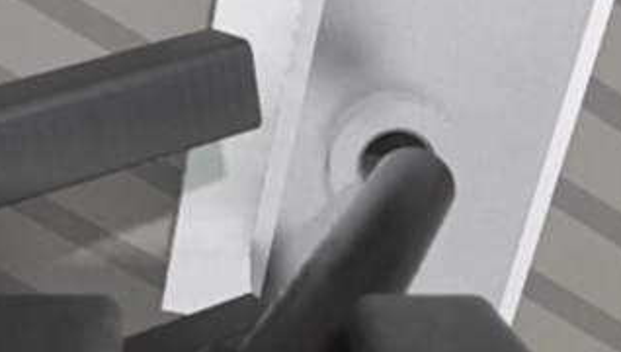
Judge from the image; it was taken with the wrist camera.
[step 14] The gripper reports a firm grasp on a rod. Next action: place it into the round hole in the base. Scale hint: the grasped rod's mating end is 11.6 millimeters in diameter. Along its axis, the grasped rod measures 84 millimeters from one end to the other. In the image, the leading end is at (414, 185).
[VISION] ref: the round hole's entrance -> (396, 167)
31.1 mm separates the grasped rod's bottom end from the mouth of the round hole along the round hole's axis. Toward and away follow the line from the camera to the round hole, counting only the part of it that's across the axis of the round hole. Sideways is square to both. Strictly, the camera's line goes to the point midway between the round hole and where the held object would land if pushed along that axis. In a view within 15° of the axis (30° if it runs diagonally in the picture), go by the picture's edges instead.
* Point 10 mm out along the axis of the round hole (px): (404, 186)
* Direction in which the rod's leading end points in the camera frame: [0.34, -0.40, 0.85]
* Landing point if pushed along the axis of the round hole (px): (387, 125)
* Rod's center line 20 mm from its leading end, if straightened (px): (438, 237)
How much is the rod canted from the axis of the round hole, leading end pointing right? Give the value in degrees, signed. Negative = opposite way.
+18
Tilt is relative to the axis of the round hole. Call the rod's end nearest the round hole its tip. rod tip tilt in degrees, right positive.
18
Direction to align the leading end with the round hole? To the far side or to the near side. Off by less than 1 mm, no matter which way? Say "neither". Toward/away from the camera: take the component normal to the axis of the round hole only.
Far side
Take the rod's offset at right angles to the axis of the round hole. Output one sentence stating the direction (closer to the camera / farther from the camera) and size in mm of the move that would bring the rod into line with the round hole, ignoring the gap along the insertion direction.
Move it 7.1 mm farther from the camera.
